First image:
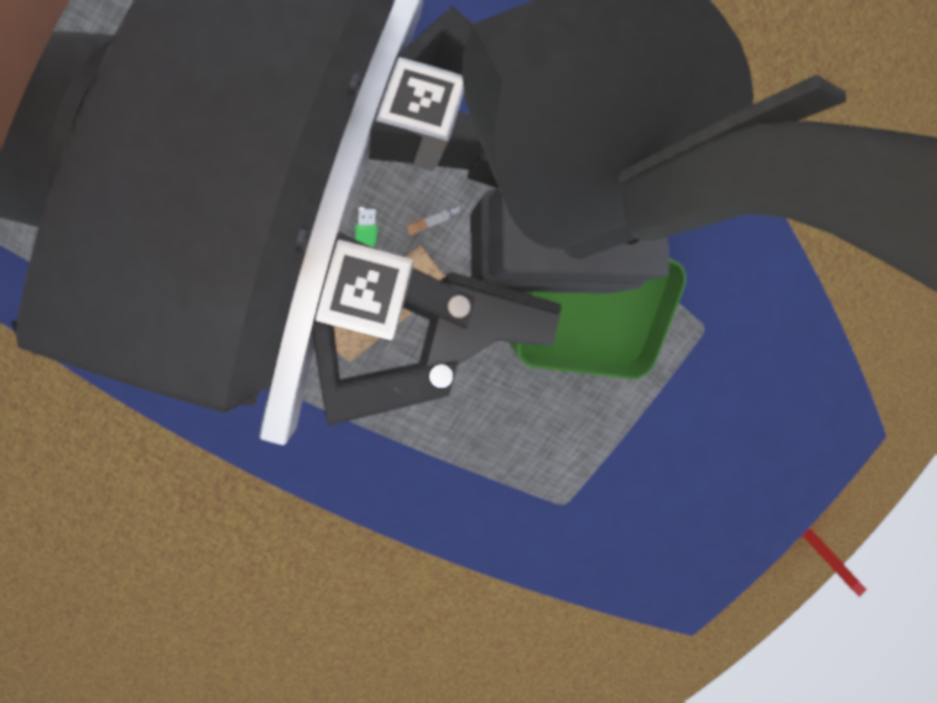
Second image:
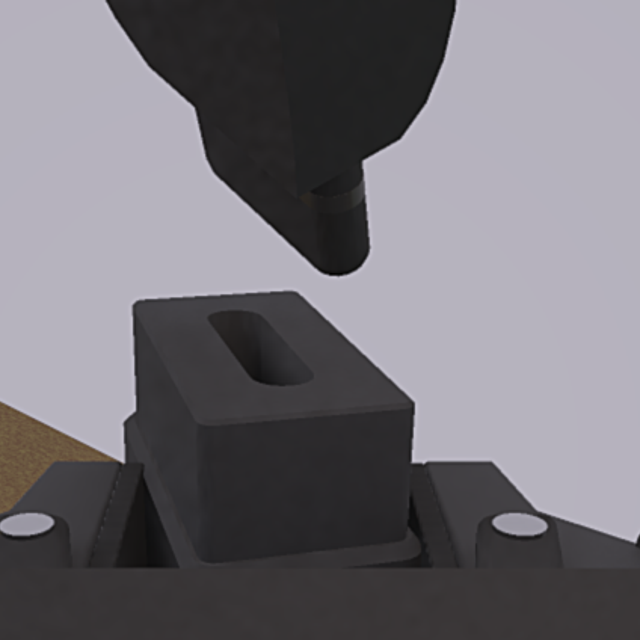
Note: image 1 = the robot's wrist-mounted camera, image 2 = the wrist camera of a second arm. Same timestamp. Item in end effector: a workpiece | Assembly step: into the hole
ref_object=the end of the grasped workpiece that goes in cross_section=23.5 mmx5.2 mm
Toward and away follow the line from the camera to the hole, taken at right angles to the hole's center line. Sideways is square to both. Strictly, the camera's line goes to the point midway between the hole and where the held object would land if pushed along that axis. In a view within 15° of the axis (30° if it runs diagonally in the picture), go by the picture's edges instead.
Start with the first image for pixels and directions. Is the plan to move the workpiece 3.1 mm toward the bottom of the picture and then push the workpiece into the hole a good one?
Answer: No. That move goes the wrong way. Tilt the workpiece's tail end 26 degrees toward the bottom of the picture and 19 degrees to the far side, pivoting on its tip. Turn it 17 degrees clockwise, as seen from its tail end. Move the workpiece 3.1 mm toward the top of the picture. Then slide it straight in.
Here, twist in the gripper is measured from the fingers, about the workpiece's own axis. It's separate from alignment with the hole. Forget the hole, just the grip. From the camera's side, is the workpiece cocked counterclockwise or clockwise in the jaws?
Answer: counterclockwise
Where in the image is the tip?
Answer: (623, 230)
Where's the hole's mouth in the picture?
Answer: (591, 227)
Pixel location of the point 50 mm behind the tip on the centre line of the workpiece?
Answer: (595, 19)
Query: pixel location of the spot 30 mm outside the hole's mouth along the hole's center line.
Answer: (663, 192)
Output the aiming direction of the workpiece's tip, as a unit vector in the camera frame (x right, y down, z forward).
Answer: [0.31, 0.24, 0.92]
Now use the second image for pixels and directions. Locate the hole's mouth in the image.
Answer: (256, 344)
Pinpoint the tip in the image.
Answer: (285, 208)
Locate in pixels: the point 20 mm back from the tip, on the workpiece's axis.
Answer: (254, 21)
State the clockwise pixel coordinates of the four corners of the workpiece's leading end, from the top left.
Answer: (203, 163), (244, 141), (376, 257), (331, 283)
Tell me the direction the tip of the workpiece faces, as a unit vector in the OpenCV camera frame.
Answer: [0.13, 0.58, 0.80]
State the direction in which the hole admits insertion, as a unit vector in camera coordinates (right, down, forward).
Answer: [-0.01, 0.92, 0.40]
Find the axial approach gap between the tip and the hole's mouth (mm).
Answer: 13.0 mm
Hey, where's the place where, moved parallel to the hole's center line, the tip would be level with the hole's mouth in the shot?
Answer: (283, 339)
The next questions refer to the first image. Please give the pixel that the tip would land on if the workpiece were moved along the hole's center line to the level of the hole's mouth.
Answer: (595, 242)
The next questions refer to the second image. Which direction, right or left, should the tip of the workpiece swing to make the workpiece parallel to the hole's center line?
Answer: Left
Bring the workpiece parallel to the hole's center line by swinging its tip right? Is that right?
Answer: No
